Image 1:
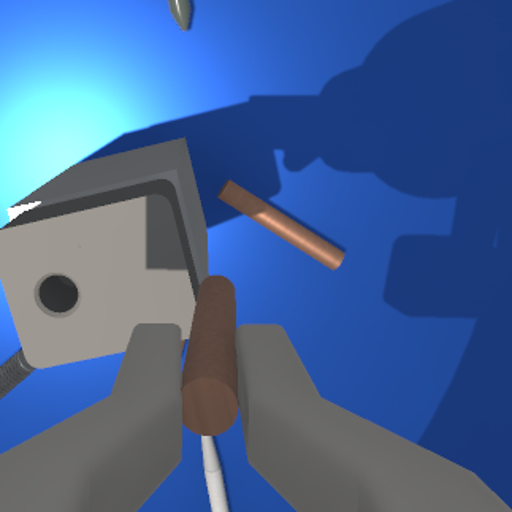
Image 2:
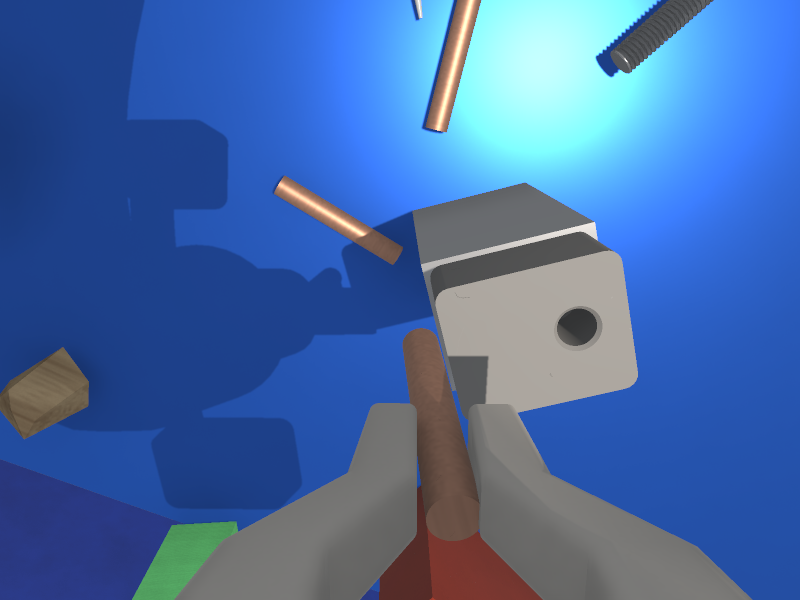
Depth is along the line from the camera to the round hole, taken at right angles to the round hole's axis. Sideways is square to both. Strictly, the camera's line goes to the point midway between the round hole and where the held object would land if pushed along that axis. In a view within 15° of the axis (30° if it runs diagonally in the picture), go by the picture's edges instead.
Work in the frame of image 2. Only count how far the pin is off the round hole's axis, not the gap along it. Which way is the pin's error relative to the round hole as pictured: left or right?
Left
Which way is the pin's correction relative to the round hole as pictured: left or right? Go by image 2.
Right
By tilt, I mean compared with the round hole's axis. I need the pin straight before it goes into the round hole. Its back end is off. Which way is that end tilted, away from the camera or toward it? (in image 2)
Away from the camera.
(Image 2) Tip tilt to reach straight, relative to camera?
5° away from the camera.
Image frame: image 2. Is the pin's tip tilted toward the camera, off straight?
Yes.
